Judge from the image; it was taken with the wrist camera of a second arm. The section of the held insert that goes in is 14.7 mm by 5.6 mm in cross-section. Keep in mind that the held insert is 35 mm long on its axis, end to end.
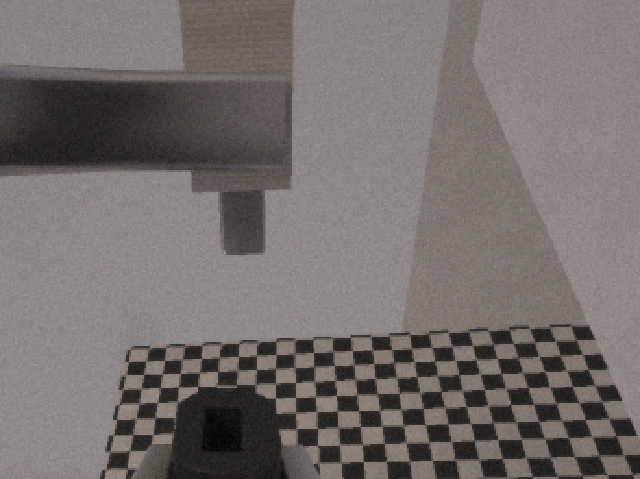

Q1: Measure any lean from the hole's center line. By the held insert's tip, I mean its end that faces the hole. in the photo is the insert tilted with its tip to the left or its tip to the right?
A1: right
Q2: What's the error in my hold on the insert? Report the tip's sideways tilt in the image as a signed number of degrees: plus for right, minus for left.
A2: 3°
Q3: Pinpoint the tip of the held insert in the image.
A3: (242, 243)
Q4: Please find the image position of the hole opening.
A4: (222, 426)
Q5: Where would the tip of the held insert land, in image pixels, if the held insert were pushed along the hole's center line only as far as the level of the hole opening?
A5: (239, 426)
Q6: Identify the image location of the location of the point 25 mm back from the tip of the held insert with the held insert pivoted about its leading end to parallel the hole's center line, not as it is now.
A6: (246, 19)
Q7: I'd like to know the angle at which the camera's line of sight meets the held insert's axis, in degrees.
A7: 79 deg
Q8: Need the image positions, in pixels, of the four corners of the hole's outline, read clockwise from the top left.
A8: (205, 405), (240, 405), (243, 451), (202, 450)
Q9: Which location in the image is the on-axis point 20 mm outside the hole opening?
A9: (222, 303)
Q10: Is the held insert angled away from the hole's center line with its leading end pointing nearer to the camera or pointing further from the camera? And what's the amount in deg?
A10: 0 deg
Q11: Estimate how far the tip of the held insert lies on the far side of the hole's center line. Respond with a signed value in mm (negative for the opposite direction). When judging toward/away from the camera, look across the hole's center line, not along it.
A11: 0.2
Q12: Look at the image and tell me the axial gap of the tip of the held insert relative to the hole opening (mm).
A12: 28.3 mm
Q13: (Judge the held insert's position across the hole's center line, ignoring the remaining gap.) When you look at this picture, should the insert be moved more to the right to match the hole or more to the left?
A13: left
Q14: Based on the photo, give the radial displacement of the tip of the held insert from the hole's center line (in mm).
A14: 2.7 mm
